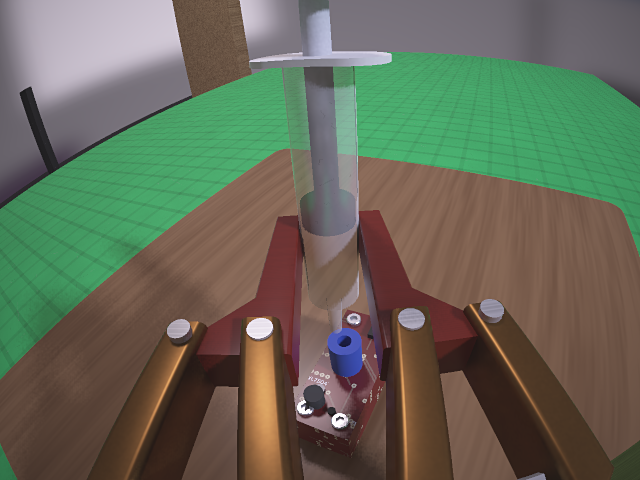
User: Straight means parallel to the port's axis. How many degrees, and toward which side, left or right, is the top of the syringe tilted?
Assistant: 2.6 degrees, right
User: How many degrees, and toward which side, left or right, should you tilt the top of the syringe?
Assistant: 2.6 degrees, left
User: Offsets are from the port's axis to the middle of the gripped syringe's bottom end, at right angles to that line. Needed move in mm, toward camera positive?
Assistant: -2 mm
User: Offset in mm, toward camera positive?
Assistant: 2 mm
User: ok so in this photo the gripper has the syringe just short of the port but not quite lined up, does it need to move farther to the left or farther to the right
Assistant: farther to the right
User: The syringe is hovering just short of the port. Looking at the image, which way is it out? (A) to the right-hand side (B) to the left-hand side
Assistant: B
